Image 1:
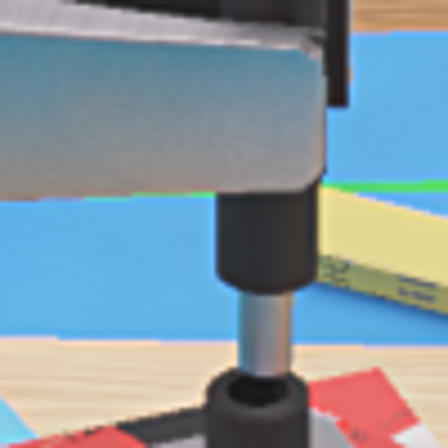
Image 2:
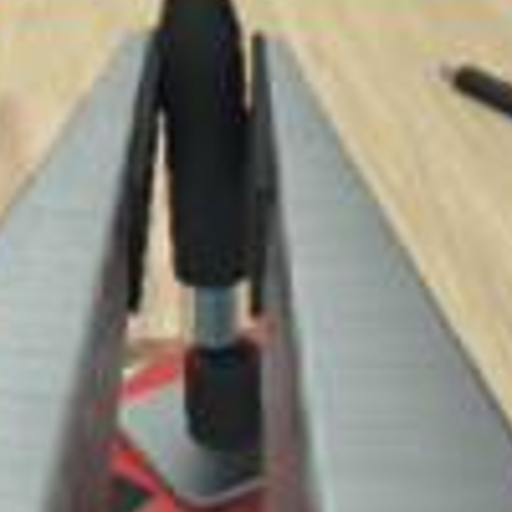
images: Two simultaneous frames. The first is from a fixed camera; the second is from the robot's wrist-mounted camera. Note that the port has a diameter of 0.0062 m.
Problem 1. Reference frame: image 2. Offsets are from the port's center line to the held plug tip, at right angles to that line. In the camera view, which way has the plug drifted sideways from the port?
To the left
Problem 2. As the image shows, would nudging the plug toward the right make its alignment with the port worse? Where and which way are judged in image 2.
No
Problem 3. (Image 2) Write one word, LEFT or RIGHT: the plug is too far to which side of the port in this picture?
LEFT
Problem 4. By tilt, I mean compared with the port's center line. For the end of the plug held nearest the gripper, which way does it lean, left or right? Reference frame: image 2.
left
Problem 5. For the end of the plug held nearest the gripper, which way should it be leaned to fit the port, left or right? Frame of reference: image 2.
right
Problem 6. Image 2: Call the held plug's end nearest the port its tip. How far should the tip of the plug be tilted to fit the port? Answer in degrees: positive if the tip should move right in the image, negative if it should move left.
-3°
